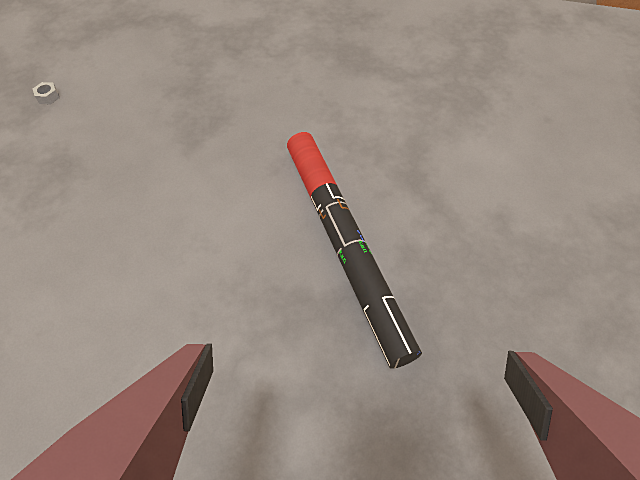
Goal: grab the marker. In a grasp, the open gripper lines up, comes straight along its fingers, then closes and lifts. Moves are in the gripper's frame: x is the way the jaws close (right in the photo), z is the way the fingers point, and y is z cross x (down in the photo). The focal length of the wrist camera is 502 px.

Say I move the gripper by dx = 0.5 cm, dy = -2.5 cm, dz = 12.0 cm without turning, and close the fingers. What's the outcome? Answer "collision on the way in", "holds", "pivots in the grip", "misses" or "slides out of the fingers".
misses

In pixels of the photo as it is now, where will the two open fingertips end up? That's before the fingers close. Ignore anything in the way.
(274, 182) and (438, 186)

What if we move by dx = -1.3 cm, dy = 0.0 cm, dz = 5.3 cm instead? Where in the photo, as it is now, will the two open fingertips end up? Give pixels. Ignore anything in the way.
(208, 282) and (421, 287)

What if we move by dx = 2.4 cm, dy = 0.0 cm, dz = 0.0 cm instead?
(301, 359) and (595, 366)

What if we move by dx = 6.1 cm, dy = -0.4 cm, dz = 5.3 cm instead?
(408, 278) and (625, 283)

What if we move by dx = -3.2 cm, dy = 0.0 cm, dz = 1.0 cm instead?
(111, 338) and (384, 344)
